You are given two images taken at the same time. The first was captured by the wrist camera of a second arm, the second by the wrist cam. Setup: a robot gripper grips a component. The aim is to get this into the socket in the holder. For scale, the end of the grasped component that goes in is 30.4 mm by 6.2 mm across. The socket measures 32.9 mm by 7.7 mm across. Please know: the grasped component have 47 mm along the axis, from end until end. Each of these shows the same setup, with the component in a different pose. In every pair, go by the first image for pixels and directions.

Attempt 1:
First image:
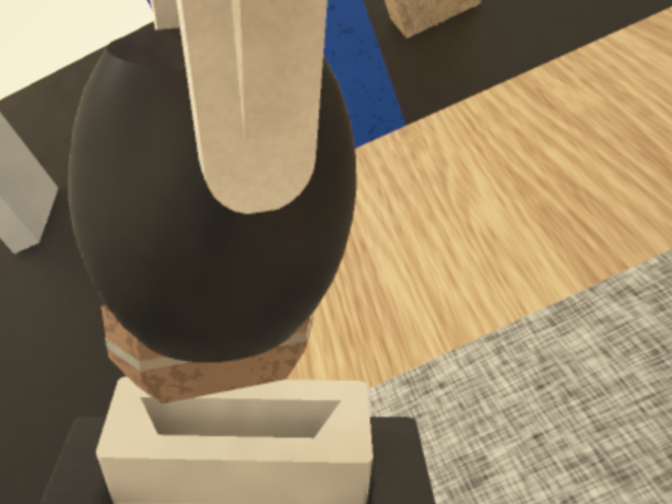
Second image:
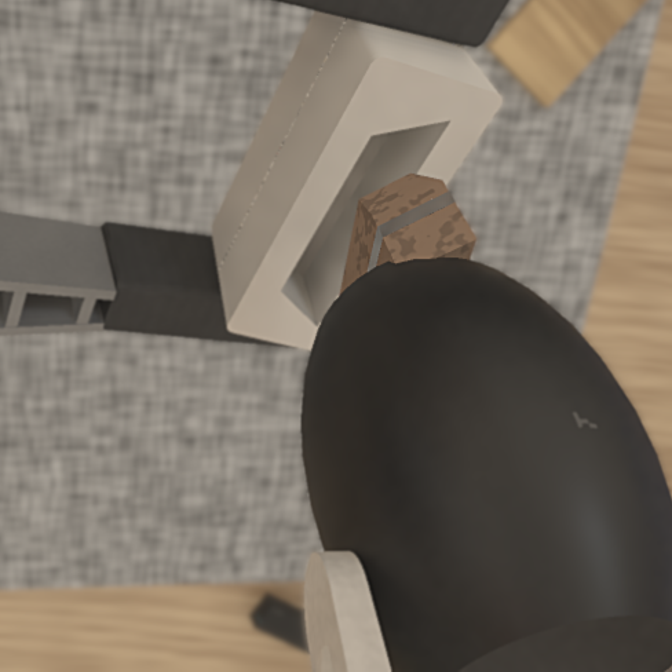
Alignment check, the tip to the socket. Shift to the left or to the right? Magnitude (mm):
right, 1.9 mm

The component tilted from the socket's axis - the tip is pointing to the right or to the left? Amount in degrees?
left, 4°

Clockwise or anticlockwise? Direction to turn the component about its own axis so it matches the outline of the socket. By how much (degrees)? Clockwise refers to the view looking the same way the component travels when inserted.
clockwise, 21°

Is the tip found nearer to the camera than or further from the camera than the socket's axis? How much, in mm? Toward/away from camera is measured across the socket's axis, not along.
nearer, 0.9 mm

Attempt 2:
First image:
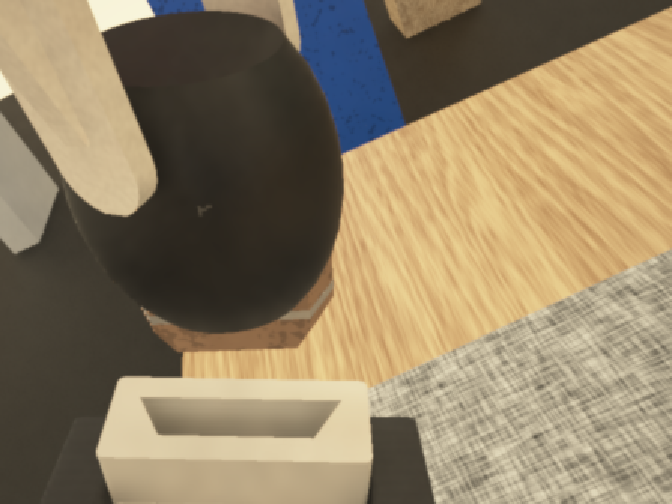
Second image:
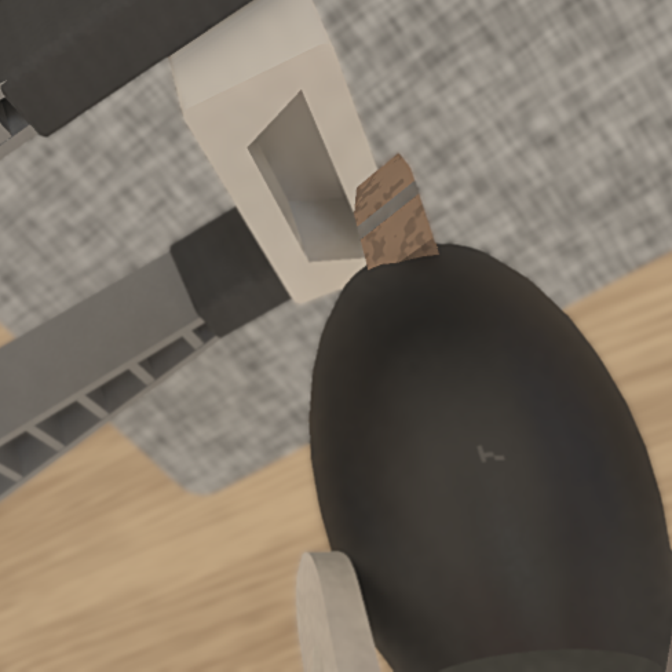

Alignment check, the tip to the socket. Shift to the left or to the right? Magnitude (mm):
left, 1.2 mm

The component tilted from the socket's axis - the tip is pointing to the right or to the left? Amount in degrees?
right, 5°

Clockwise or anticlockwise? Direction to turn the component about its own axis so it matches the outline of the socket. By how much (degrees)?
0°

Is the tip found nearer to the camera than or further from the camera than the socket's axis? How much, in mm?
further, 7.6 mm

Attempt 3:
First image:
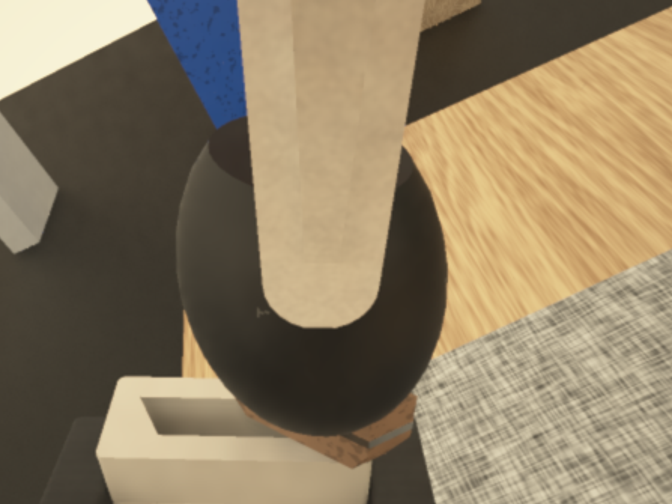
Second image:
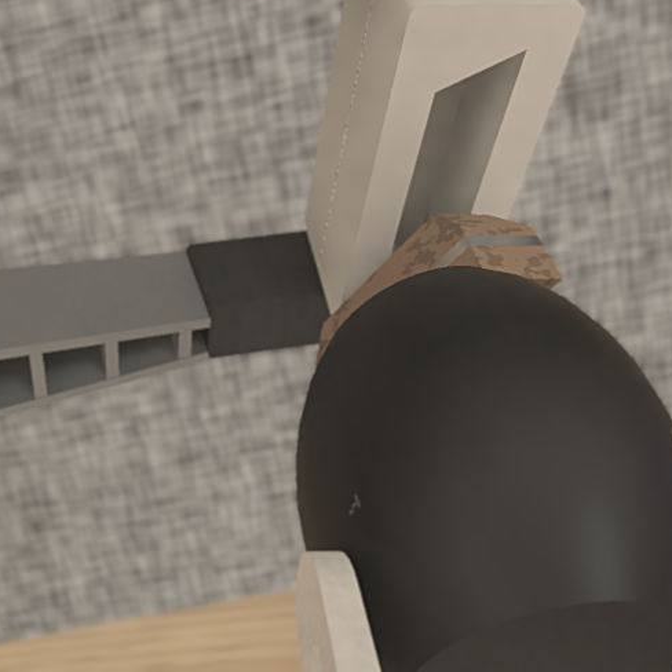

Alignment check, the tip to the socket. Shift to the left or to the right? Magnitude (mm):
left, 10.4 mm

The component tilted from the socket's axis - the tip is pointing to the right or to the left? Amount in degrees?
0°

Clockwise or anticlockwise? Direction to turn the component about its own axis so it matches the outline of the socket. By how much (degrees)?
anticlockwise, 30°

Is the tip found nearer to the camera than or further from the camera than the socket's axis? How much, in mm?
nearer, 4.4 mm

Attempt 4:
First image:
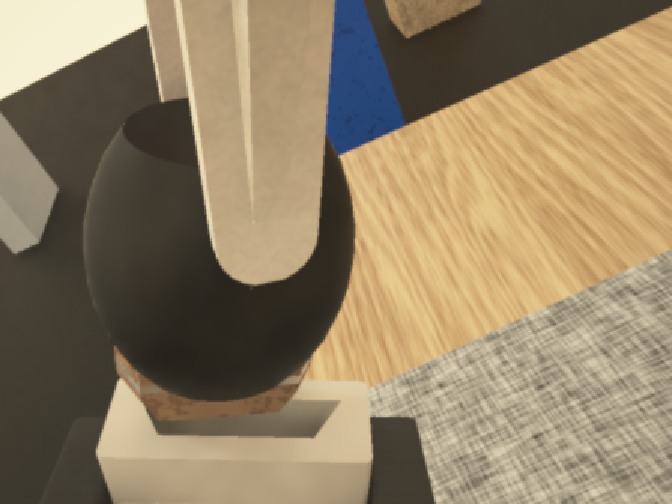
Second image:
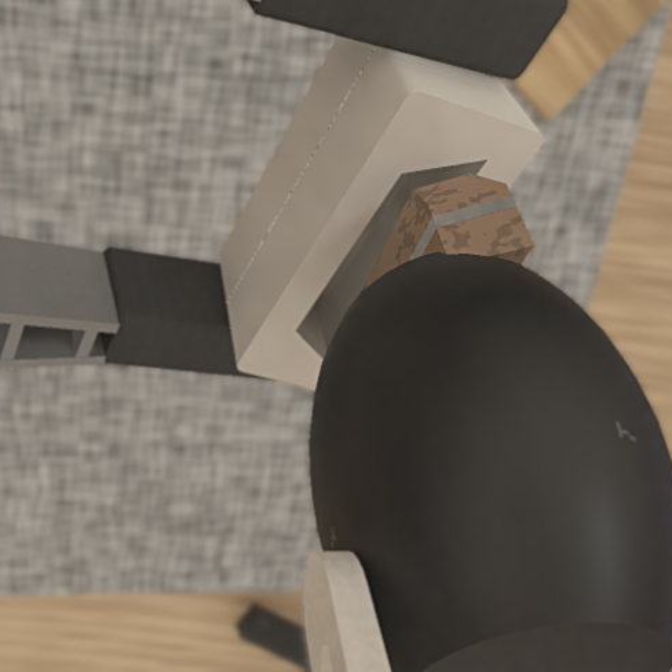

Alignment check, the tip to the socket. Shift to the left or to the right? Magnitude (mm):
right, 2.9 mm

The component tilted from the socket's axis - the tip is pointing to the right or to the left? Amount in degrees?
left, 6°

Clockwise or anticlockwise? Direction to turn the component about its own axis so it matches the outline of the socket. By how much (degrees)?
clockwise, 12°

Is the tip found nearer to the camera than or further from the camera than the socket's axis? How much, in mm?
further, 2.0 mm
